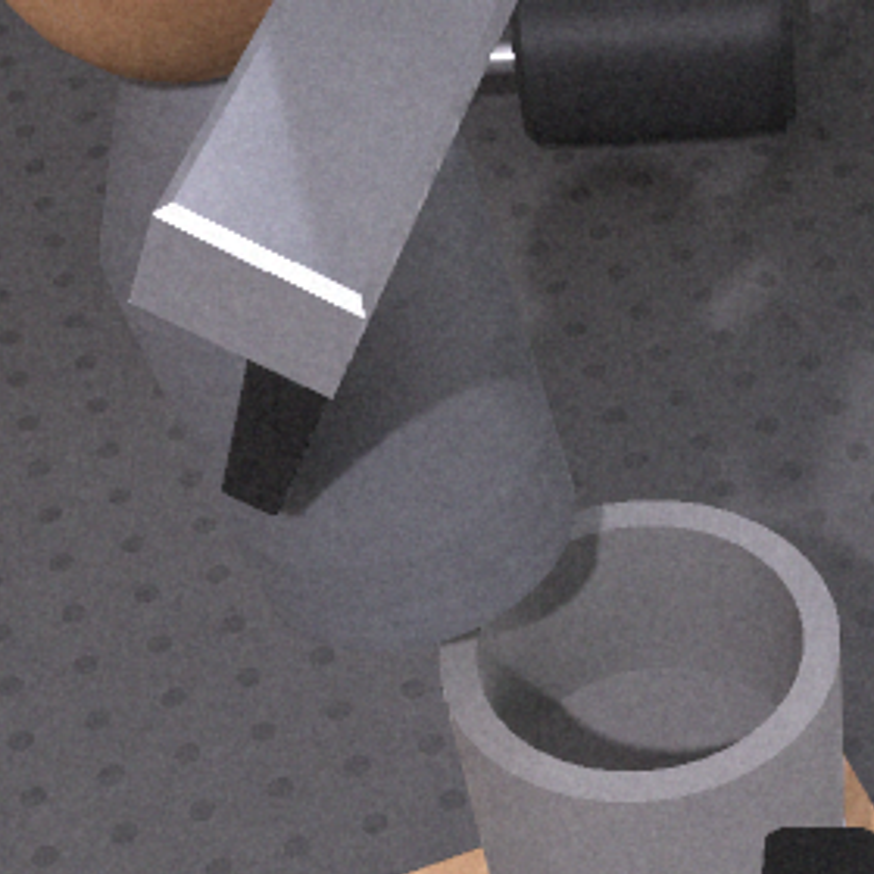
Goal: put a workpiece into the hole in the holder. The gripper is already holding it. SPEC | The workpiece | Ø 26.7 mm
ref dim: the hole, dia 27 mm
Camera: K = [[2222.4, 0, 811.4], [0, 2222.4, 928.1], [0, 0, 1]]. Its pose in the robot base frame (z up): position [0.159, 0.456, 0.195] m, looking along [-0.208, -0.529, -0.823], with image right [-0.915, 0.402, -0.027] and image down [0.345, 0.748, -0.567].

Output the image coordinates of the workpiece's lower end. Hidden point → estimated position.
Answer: [417, 534]
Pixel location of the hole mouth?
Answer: [640, 643]
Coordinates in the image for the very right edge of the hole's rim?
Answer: [800, 615]
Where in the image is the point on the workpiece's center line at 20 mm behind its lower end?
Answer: [339, 339]
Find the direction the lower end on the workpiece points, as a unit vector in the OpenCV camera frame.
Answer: [0.15, 0.58, 0.80]
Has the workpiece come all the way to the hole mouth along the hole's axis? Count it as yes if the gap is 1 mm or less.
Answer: No
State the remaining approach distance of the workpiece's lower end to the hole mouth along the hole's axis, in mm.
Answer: 6.6 mm
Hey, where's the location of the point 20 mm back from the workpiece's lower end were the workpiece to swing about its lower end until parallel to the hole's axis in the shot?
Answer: [370, 341]
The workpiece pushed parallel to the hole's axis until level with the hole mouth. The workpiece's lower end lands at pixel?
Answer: [430, 589]
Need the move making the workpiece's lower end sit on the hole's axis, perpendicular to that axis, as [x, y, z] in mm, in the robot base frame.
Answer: [-13.8, 13.1, 0.0]
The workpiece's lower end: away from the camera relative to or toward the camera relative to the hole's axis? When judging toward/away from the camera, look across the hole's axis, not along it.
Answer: Away
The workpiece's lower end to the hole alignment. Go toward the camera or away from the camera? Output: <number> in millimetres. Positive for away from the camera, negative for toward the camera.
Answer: -10.0
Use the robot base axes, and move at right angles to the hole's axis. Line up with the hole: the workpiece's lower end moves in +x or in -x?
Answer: -x
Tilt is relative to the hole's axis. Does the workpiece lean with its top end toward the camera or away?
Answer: away
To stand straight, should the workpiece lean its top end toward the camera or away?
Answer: toward
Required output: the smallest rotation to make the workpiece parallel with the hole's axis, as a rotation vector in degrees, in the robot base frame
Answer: [-4, -6, 0]
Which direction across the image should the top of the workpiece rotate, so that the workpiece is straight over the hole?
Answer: Right
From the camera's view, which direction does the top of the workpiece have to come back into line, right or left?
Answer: Right
